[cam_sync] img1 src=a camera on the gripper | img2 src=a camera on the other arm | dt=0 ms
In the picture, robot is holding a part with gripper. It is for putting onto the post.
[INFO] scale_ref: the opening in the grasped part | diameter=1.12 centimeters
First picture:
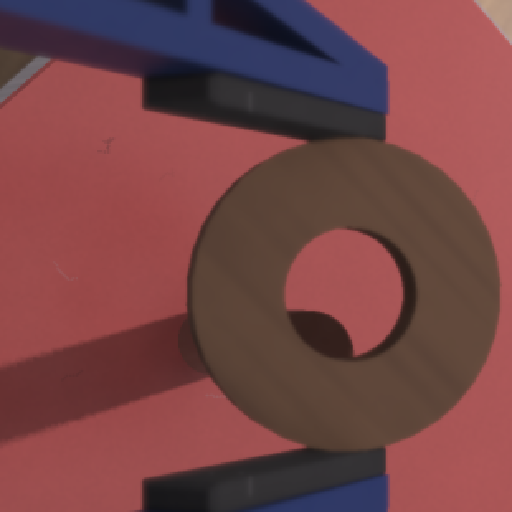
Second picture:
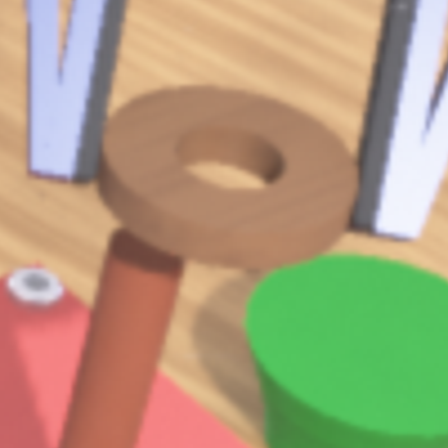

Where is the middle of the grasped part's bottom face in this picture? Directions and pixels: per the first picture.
[339, 293]
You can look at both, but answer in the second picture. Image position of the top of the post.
[148, 247]
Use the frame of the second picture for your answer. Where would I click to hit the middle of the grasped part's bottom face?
[221, 195]
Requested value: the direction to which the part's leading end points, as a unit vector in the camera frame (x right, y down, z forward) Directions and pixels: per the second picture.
[-0.09, 0.74, 0.66]
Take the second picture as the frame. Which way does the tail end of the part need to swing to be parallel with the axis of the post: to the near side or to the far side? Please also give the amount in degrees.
2 degrees to the near side
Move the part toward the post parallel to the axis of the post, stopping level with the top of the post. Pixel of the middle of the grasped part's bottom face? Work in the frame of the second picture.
[202, 261]
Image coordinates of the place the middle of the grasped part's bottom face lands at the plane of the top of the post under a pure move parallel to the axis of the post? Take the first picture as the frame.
[316, 293]
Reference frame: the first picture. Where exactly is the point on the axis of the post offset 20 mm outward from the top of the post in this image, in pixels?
[368, 366]
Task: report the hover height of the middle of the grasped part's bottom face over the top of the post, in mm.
8.6
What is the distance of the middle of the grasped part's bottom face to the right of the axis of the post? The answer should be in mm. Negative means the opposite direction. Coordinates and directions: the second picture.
5.8
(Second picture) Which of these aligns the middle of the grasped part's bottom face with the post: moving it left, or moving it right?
left
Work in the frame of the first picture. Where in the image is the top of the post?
[309, 356]
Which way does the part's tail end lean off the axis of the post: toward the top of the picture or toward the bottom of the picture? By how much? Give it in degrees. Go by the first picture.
1 degree down
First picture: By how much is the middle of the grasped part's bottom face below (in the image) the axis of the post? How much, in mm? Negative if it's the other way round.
-5.8
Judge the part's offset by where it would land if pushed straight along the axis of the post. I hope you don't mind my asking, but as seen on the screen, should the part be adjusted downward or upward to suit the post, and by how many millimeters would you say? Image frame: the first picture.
Downward, 5.8 mm
